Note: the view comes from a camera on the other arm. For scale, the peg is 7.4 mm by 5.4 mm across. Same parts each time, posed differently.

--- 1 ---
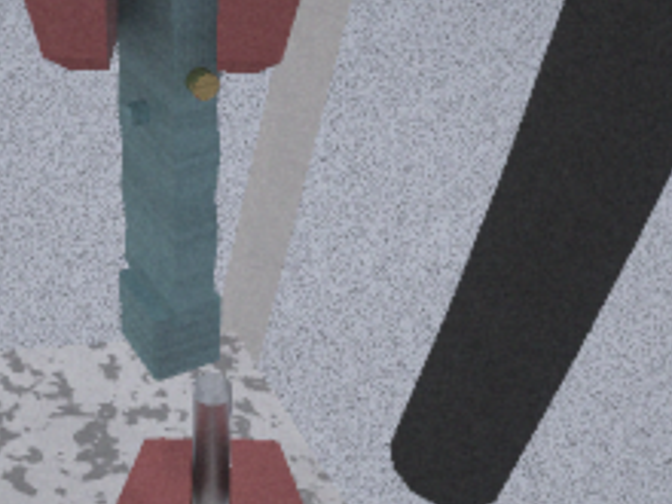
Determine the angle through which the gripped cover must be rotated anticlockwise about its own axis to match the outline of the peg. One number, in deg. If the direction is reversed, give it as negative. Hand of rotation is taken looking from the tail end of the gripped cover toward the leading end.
-28.6

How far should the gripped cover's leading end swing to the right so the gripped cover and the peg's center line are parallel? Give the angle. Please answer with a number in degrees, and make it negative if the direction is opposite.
-0.1

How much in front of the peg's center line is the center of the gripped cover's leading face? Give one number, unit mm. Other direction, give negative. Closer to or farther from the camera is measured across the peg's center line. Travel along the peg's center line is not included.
-0.9
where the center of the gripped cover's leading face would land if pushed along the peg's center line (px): (170, 379)
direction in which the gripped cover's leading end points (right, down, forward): [-0.02, 0.76, 0.64]

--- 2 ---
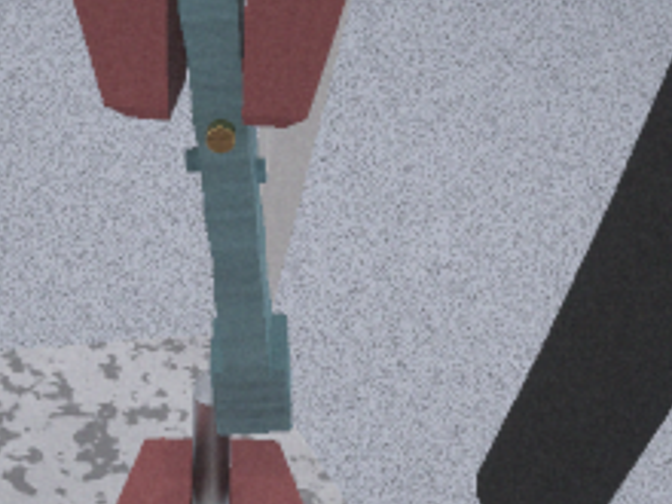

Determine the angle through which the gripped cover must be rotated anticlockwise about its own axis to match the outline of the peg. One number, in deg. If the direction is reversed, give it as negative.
2.2

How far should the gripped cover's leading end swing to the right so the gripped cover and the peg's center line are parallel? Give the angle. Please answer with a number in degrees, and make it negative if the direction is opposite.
-6.5

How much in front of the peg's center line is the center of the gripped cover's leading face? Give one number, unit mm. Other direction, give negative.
6.4
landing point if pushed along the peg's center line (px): (255, 413)
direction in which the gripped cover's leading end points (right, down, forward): [0.10, 0.81, 0.58]

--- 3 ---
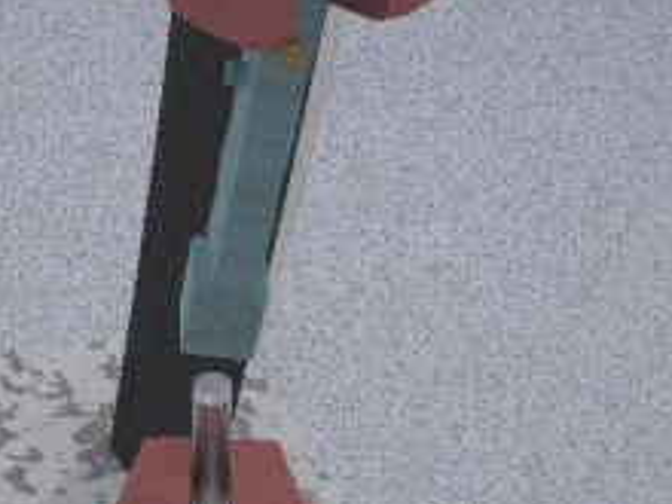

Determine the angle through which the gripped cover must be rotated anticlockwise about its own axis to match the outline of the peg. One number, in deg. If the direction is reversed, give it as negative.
-2.0

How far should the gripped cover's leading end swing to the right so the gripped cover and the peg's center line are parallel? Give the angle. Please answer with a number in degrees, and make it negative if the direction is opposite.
8.9

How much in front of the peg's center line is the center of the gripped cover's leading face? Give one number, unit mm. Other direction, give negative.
0.0
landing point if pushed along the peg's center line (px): (214, 383)
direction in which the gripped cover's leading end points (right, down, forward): [-0.17, 0.78, 0.60]

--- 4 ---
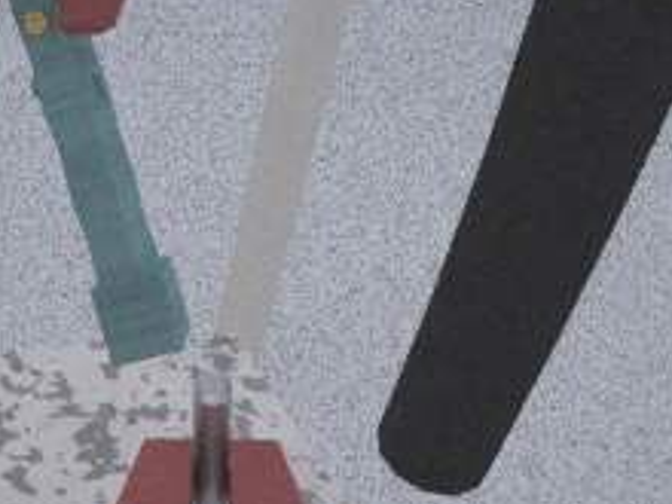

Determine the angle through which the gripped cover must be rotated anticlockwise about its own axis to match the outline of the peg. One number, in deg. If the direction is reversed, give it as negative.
2.0

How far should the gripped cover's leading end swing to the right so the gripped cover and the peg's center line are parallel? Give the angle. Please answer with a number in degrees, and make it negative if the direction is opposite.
-16.3

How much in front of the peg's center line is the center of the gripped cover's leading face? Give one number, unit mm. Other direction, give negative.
-0.3
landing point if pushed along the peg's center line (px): (154, 382)
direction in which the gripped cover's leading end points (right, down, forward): [0.27, 0.94, 0.21]
